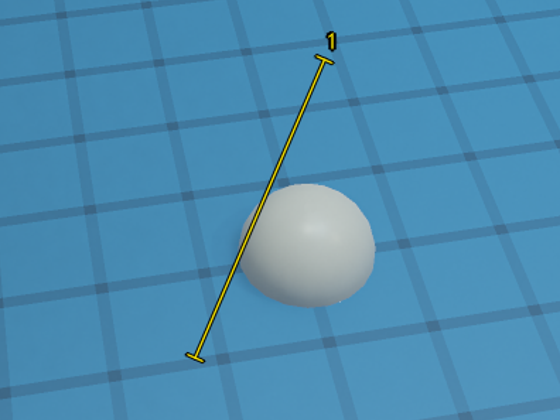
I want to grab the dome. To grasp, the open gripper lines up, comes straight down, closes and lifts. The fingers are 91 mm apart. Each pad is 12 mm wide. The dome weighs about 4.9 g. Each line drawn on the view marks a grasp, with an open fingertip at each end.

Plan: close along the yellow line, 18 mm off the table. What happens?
The fingers miss it, and close on air.
